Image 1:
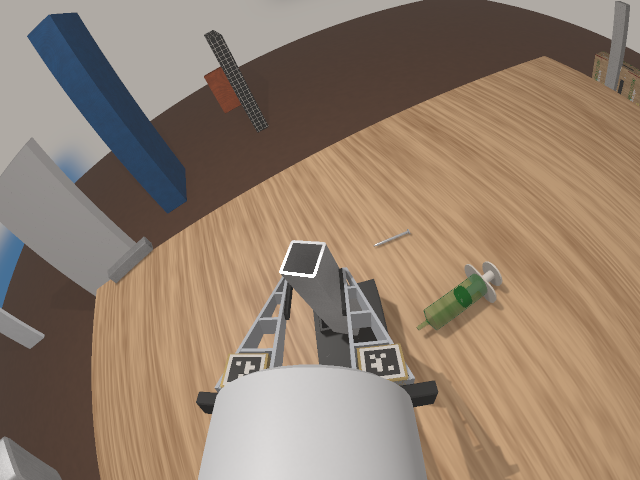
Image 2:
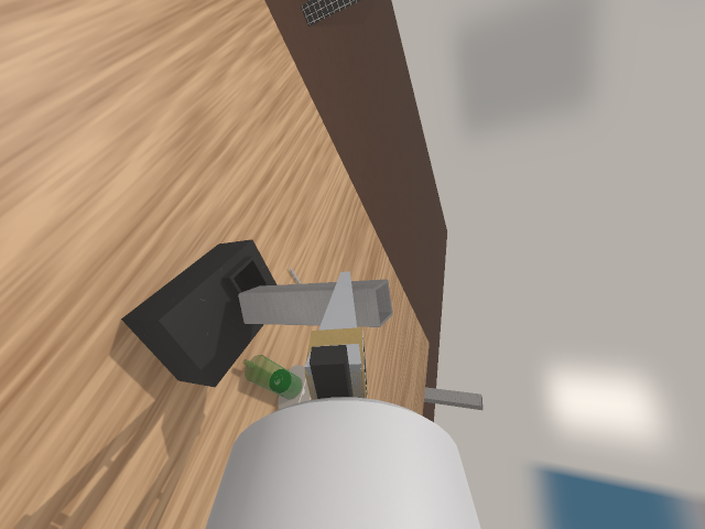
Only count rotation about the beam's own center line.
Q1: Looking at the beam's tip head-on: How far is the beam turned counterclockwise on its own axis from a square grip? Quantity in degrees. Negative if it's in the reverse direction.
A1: +20
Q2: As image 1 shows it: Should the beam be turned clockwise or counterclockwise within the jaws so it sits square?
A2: Counterclockwise
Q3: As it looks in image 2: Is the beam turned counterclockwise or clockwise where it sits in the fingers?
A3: Clockwise
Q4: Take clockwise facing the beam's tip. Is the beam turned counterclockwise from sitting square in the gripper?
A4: Yes
